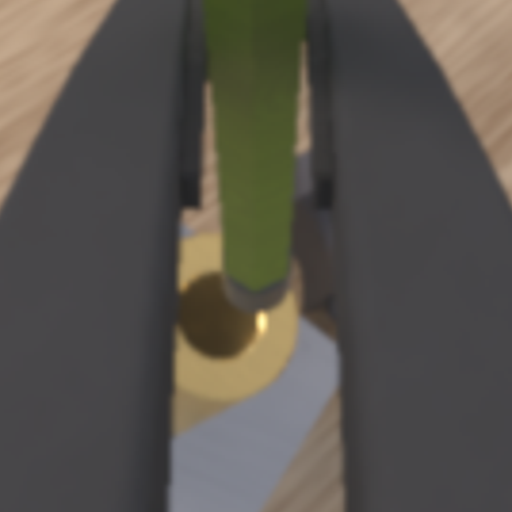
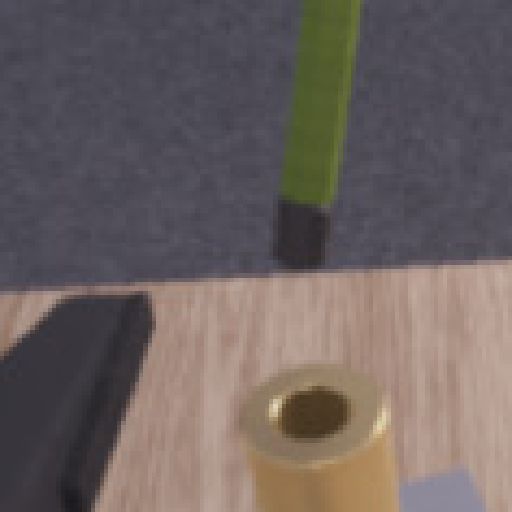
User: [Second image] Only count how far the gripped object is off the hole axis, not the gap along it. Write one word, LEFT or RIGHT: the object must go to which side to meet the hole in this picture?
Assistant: LEFT
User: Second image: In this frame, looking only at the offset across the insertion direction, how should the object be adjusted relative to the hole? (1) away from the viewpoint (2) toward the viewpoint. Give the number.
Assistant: 2
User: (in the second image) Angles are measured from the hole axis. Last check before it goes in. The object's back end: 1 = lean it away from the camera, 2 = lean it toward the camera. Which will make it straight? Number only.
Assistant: 2
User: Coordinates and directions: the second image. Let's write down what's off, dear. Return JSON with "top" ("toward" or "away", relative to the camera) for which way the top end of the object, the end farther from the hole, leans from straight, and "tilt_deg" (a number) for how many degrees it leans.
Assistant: {"top": "away", "tilt_deg": 13}
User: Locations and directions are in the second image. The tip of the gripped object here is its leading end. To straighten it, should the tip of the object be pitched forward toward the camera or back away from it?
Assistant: The tip should be pitched back away from the camera.
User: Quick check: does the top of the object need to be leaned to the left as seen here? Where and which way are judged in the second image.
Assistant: Yes.
